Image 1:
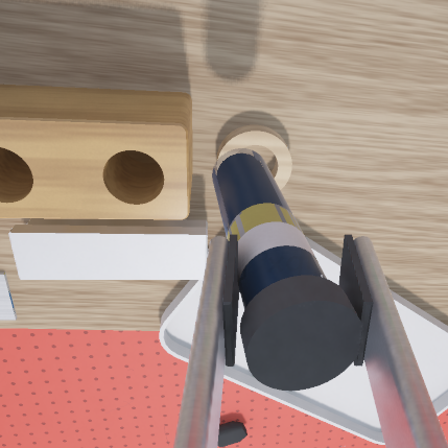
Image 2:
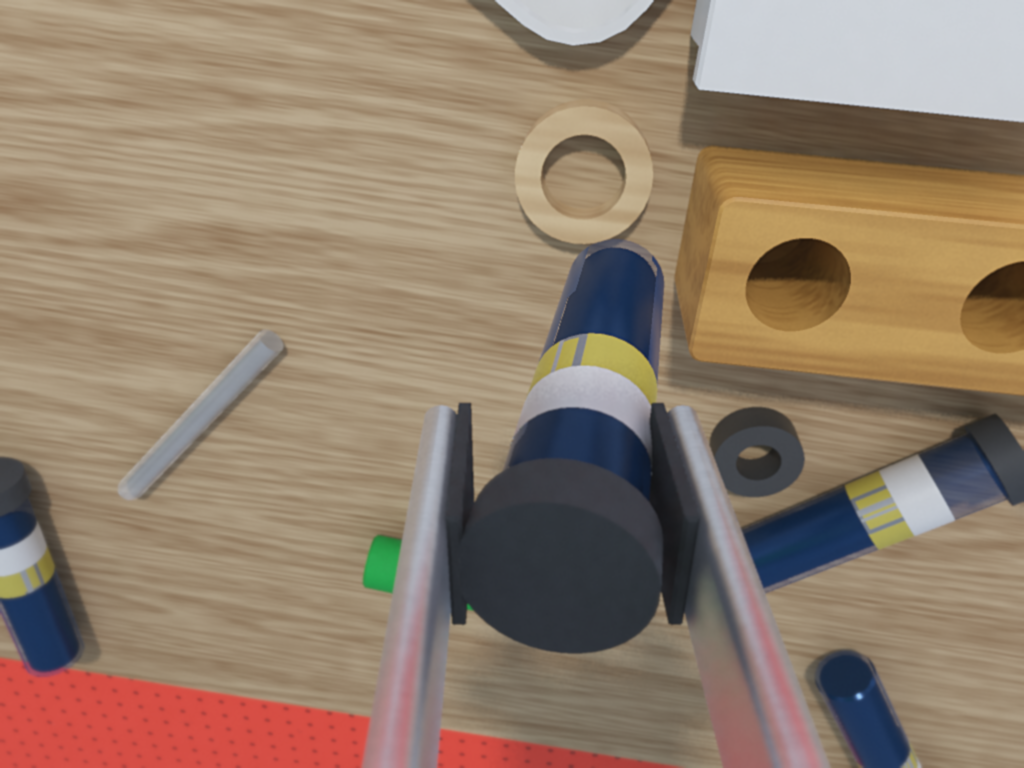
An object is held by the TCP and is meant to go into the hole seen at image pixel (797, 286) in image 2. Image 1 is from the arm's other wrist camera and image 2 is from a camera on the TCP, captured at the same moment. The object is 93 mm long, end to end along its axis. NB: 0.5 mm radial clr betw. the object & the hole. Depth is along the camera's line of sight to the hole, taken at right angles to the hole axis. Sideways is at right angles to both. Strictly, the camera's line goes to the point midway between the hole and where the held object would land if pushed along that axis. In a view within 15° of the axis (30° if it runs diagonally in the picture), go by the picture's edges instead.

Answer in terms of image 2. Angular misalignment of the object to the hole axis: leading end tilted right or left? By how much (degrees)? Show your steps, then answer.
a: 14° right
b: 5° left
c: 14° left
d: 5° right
Leading end at (615, 283)
50 mm back along its center line: (592, 400)
If it were straight, that would be at (620, 401)
The difference has a component of 26.8 px left
At about 5.79 px/mm, that's 26.8 / 5.79 = 4.6 mm
Its rear end leans asin(4.6 / 50) = 5° that way, so its leading end points right
Answer: d
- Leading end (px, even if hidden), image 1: (239, 174)
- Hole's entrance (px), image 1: (133, 178)
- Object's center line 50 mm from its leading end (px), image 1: (265, 242)
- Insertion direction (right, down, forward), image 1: [-0.10, -0.51, 0.85]
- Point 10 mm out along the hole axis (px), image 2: (807, 305)
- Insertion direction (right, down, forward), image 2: [0.09, -0.52, 0.85]
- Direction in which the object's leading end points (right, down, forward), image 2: [0.19, -0.52, 0.83]
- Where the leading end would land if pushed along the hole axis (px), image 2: (615, 281)
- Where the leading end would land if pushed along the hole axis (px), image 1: (239, 172)
